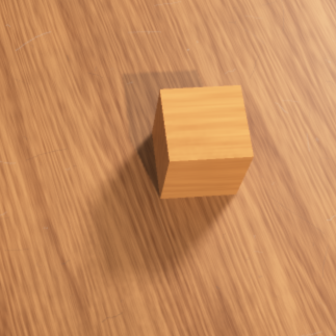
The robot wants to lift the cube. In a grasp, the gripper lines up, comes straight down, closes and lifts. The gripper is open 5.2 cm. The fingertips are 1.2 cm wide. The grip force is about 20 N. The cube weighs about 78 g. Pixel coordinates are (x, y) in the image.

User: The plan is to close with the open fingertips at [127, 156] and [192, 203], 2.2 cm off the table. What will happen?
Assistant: It slips out as the fingers close.
